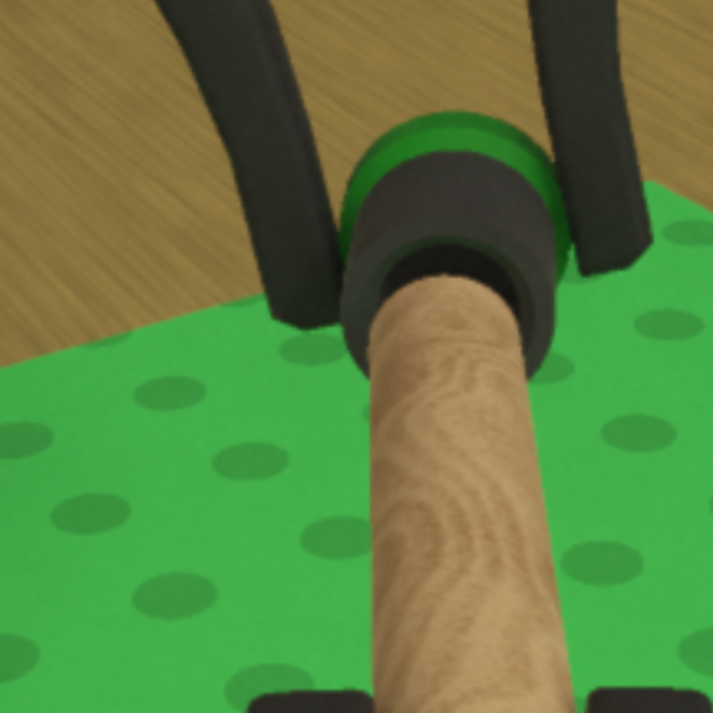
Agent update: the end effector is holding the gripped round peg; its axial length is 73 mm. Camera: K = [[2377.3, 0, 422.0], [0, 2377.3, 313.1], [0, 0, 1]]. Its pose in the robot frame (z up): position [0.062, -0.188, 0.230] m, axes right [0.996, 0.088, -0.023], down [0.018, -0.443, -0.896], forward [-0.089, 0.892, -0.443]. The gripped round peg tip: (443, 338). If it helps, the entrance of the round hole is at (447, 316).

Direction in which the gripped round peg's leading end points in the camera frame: [-0.02, -0.40, 0.91]
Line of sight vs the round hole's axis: 25 degrees
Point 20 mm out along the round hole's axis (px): (438, 421)
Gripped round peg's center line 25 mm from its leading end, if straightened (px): (430, 484)
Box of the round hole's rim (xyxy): [376, 250, 519, 380]
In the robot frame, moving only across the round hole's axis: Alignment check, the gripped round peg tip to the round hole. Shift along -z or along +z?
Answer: -z
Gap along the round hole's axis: 11 mm
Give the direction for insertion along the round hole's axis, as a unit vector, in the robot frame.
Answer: [-0.04, 1.00, -0.03]
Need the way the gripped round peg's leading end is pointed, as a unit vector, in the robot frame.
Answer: [-0.11, 0.99, -0.04]
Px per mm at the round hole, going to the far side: 10.4
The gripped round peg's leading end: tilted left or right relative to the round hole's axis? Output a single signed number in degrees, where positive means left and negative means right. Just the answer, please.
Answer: 4
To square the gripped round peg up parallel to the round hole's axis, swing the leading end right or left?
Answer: Right
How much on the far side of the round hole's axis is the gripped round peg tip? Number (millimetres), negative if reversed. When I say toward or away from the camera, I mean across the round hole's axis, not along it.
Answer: -3
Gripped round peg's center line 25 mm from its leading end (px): (455, 480)
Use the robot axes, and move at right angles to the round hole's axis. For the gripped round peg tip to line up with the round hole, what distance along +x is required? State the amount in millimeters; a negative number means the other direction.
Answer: 0
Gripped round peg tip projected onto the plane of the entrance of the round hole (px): (448, 282)
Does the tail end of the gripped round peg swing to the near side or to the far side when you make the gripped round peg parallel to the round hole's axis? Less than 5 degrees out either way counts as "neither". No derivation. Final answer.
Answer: neither
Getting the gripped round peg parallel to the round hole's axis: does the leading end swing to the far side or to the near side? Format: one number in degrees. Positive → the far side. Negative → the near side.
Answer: -1
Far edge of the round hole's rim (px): (442, 380)
